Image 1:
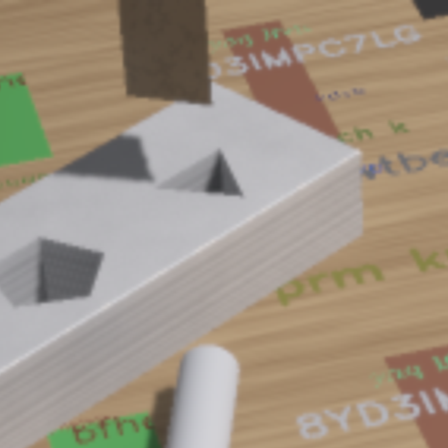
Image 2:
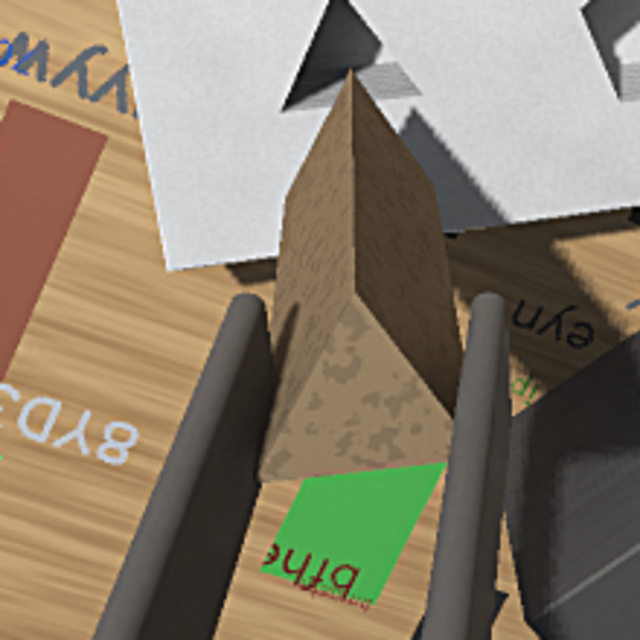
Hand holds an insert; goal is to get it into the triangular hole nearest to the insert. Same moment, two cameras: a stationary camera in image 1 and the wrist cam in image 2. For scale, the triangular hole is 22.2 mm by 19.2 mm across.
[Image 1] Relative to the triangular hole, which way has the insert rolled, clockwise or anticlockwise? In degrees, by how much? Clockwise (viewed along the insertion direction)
3° clockwise
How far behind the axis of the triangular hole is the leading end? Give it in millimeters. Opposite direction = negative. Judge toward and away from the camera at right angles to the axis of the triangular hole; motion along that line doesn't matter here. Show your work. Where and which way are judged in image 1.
Image 1: leading end at (177, 87), triangular hole at (205, 177)
Image 2: leading end at (357, 151), triangular hole at (346, 64)
Let g be the gap along the axis, d the offset away from image 1's camera, and s the offset to the right in image 1
s ≈ -5.0 mm
In image 1 it looks 20.8 mm out along the axis: 0.85 g + 0.53 d = 20.8
In image 2 it looks 12.2 mm out along the axis: 0.27 g + 0.79 d - 0.55 s = 12.2
Solving: g = 21.6 mm, d = 4.6 mm
Answer: 4.6
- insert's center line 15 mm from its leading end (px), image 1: (173, 28)
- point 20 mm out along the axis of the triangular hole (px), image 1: (200, 102)
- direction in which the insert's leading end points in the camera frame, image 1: [0.07, 0.70, 0.71]
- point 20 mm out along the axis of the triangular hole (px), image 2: (347, 102)
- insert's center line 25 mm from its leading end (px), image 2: (359, 217)
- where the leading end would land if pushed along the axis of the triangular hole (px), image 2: (356, 106)
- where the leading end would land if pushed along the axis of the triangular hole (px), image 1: (184, 168)
